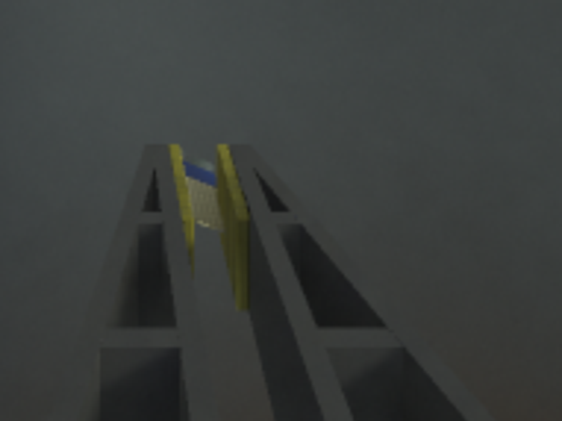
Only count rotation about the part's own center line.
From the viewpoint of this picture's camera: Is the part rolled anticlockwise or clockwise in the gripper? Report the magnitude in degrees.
clockwise, 21°
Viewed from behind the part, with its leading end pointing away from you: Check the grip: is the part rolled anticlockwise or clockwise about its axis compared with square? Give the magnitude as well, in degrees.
clockwise, 21°
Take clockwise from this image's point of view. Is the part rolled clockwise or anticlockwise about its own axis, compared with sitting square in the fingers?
clockwise
